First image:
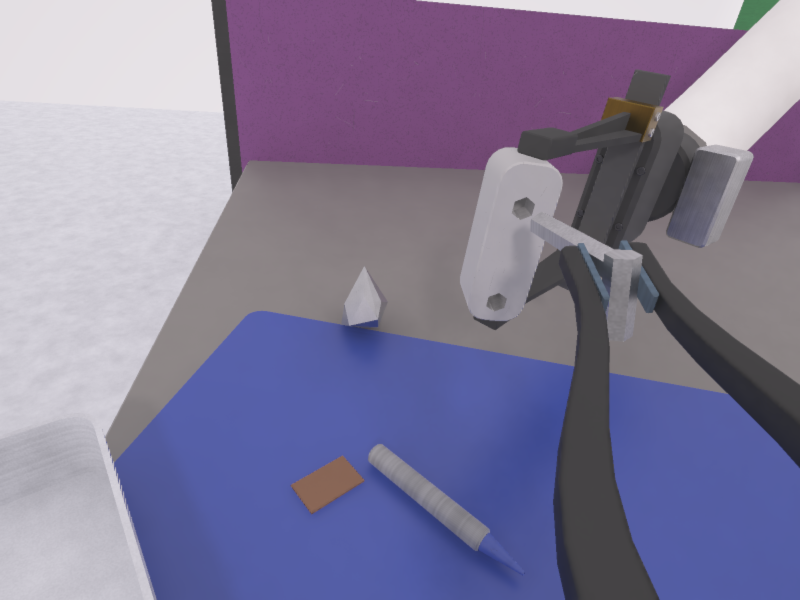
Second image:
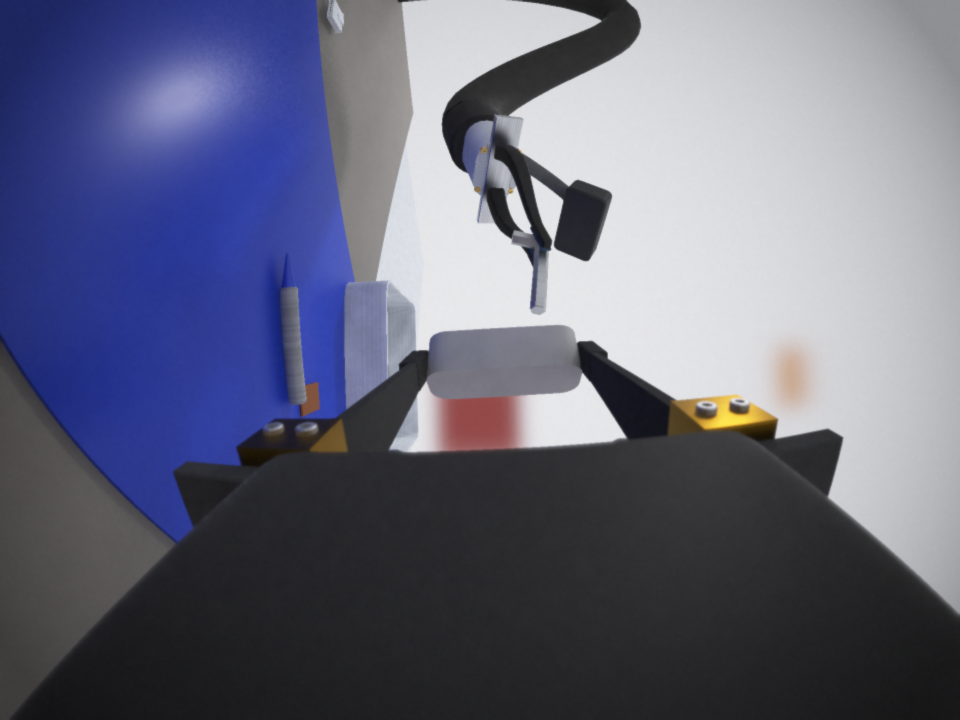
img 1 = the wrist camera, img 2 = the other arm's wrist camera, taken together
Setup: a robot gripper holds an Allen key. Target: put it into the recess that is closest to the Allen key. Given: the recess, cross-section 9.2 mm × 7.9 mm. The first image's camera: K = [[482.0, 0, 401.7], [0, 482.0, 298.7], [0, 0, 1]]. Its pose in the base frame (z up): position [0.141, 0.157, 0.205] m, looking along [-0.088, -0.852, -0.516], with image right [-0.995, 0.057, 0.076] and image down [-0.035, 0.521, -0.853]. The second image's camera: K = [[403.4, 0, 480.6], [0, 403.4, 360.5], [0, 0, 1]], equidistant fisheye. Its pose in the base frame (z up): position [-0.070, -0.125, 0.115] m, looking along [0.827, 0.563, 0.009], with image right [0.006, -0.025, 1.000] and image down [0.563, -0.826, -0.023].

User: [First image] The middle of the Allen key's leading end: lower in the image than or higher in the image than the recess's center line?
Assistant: higher

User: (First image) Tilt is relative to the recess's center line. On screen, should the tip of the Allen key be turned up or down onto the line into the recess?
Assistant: up

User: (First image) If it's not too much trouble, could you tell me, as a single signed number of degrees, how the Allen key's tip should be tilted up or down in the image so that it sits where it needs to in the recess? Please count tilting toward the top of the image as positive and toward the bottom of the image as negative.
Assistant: +8°

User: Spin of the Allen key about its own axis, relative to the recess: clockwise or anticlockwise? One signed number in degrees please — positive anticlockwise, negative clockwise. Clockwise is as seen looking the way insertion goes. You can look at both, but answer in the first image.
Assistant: 12

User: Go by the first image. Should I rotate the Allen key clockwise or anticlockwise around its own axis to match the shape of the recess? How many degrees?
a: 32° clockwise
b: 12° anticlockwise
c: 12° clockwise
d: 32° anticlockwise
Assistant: c
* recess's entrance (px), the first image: (523, 208)
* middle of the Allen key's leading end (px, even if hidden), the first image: (540, 223)
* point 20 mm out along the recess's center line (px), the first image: (539, 229)
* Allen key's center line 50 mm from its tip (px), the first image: (621, 271)
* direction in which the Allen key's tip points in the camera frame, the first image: [-0.14, -0.38, 0.92]
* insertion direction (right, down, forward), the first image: [-0.06, -0.51, 0.86]
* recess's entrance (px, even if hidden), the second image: (538, 341)
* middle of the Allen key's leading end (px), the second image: (537, 310)
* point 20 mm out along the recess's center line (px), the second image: (534, 309)
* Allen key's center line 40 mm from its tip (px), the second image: (541, 255)
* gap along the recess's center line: 19.0 mm
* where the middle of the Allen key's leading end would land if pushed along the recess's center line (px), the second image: (541, 341)
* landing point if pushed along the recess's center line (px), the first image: (525, 204)
